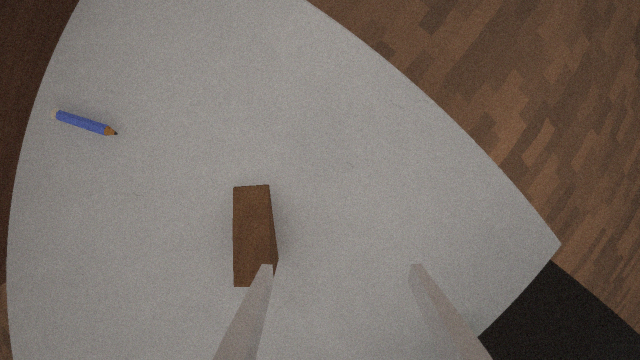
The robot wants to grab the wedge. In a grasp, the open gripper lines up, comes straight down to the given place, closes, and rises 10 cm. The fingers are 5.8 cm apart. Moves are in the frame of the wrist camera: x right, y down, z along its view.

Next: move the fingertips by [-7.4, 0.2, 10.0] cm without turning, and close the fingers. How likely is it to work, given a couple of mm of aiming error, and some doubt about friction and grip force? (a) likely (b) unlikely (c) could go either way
c

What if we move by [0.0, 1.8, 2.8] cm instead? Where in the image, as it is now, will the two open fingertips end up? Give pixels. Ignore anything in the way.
[282, 289] and [392, 288]

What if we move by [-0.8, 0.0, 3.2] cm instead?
[267, 254] and [377, 255]
